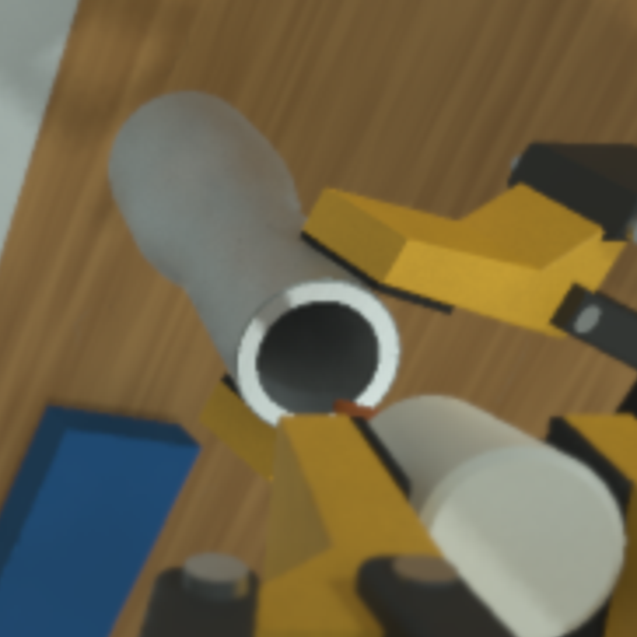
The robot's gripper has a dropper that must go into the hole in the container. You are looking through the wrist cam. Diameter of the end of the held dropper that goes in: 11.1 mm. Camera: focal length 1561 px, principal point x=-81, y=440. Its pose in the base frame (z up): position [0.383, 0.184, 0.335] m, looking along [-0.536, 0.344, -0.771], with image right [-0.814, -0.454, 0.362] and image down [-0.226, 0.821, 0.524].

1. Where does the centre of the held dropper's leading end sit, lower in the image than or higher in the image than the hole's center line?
Lower
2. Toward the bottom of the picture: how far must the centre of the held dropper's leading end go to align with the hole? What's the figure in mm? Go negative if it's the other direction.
-6.7
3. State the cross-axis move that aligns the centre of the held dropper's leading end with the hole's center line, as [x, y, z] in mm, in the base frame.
[5.6, -4.3, -2.5]
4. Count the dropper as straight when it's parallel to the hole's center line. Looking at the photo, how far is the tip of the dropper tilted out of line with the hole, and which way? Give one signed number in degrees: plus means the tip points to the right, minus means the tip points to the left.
5°
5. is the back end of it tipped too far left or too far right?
left
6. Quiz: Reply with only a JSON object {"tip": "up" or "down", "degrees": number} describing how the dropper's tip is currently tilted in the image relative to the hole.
{"tip": "down", "degrees": 14}
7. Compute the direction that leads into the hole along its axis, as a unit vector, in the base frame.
[-0.41, 0.00, -0.91]
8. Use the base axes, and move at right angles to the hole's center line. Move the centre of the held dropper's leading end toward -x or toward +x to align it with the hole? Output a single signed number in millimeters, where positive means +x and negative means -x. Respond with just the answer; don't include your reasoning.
5.6
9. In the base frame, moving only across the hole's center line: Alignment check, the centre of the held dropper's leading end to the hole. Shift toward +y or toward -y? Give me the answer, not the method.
-y
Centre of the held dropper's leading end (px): x=340, y=407
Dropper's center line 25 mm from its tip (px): x=375, y=434
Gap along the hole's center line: 1.1 mm
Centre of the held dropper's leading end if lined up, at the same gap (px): x=319, y=362
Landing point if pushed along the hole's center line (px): x=338, y=404
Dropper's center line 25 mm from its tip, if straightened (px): x=390, y=481
